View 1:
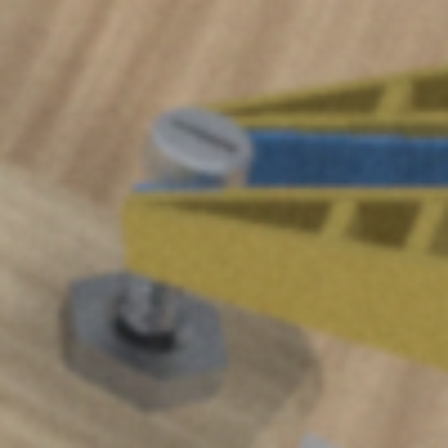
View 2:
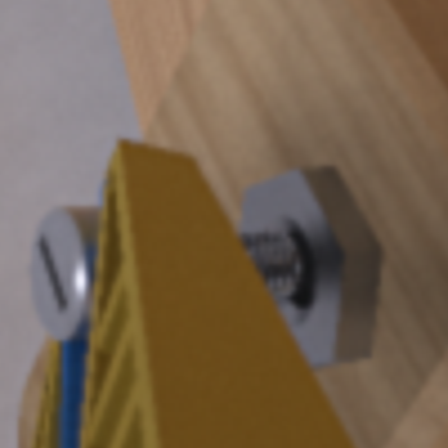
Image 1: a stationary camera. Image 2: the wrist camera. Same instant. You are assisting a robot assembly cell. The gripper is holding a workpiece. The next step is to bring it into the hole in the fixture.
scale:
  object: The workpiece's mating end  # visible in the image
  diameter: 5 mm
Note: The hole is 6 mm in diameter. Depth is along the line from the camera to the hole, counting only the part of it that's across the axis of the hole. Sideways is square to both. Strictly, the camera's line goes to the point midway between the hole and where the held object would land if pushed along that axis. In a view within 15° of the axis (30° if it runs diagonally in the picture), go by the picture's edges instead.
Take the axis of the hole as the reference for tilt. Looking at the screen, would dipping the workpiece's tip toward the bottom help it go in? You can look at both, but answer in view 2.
No
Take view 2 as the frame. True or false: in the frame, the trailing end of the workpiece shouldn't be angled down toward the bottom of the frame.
False
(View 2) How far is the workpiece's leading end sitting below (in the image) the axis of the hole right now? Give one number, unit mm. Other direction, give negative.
-0.6
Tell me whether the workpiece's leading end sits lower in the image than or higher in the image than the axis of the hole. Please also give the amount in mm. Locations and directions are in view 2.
0.6 mm higher
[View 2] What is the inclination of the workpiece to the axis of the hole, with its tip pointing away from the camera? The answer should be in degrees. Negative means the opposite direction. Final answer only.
-2
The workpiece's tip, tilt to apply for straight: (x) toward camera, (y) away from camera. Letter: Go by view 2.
y
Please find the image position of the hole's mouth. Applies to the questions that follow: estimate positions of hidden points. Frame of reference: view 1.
(148, 323)
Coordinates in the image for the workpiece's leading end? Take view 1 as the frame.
(148, 316)
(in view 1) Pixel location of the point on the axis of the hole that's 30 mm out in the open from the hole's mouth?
(249, 59)
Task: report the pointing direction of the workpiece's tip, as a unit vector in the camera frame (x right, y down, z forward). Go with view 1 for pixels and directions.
[-0.22, 0.86, 0.46]
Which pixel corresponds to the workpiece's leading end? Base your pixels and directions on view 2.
(283, 263)
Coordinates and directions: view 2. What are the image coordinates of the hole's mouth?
(286, 270)
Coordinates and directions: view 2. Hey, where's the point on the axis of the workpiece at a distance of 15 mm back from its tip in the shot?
(116, 270)
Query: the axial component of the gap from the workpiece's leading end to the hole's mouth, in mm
0.3
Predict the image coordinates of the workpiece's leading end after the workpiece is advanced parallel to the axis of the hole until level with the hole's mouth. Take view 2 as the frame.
(286, 263)
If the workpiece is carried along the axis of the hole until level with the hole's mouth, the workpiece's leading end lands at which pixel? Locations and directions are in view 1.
(147, 319)
